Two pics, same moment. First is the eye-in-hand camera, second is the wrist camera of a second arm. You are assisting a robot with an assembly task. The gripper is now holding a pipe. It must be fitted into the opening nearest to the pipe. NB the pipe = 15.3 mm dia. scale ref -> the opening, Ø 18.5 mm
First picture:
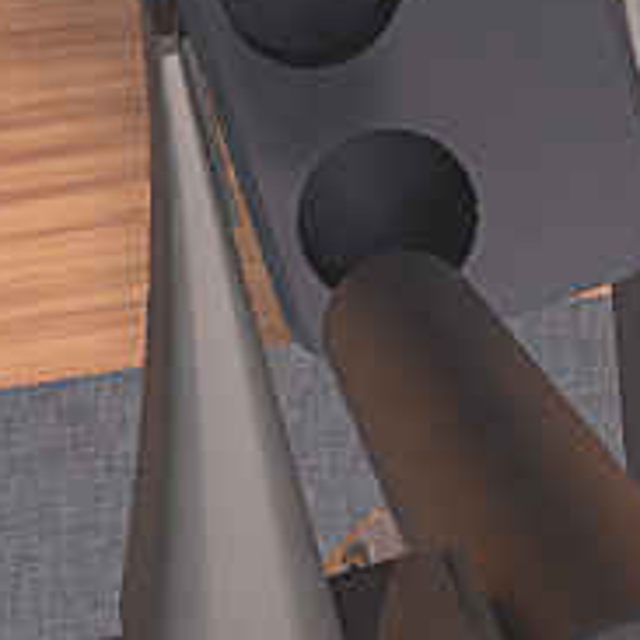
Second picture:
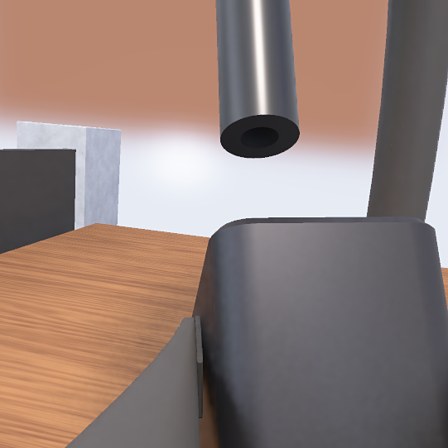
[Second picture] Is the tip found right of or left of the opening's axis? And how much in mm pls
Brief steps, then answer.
Tip at (259, 138), opening at (272, 242)
Gap along the axis ≈ 19.0 mm
Pushed straight in, it lands at (265, 229)
Its miss has a component of 6.0 px left
Scale that way ≈ 5.3 px/mm
Offset = 6.0 / 5.3 = 1.1 mm
Final answer: 1.1 mm left
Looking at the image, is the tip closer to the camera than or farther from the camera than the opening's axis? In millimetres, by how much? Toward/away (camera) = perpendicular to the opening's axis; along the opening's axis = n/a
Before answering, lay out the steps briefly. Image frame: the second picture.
Tip at (259, 138), opening at (272, 242)
Gap along the axis ≈ 19.0 mm
Pushed straight in, it lands at (265, 229)
Its miss has a component of 13.8 px closer to the camera
Scale that way ≈ 1.87 px/mm
Offset = 13.8 / 1.87 = 7.4 mm
Final answer: 7.4 mm closer
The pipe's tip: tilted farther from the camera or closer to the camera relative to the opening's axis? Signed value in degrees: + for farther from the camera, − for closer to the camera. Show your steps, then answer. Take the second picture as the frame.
Tip at (259, 138)
30 mm back along its center line: (252, 11)
If it were straight, that would be at (250, 10)
The difference has a component of 1.3 px farther from the camera
At about 3.67 px/mm, that's 1.3 / 3.67 = 0.4 mm
Its rear end leans asin(0.4 / 30) = 1° that way, so its tip points closer to the camera
Final answer: -1
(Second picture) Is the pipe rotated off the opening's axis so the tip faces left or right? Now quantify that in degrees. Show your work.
Tip at (259, 138)
30 mm back along its center line: (252, 11)
If it were straight, that would be at (250, 10)
The difference has a component of 1.9 px right
At about 4.87 px/mm, that's 1.9 / 4.87 = 0.4 mm
Its rear end leans asin(0.4 / 30) = 1° that way, so its tip points left
Final answer: 1° left
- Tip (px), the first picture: (402, 330)
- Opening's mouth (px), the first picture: (387, 219)
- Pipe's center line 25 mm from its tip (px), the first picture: (439, 390)
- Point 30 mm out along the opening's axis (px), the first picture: (422, 275)
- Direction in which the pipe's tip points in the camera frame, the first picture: [0.00, -0.26, 0.96]
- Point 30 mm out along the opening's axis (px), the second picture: (263, 110)
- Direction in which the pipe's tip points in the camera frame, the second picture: [0.01, 0.96, -0.26]
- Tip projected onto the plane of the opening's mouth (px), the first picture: (382, 291)
